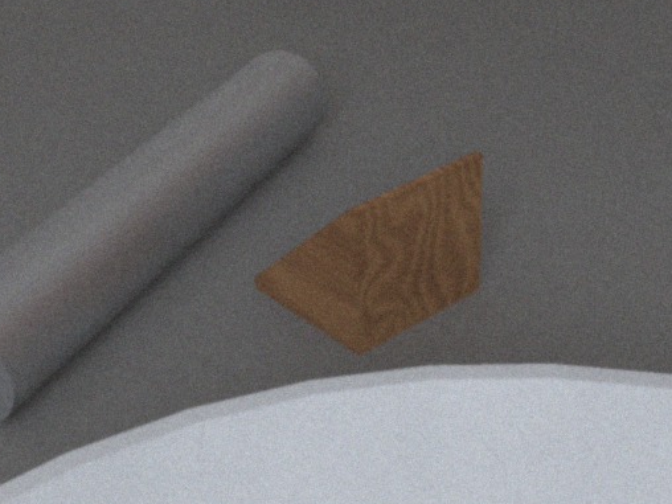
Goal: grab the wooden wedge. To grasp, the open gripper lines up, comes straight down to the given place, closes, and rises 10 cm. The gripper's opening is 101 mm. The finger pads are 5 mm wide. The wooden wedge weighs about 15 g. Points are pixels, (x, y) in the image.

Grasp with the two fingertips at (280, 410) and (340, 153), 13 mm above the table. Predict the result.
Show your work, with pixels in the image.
Way in: clear.
The fingers overlap it by 12 mm from their tips.
They meet a corner or a slope.
That's too steep for friction to hold.
Answer: It slips out as the fingers close.
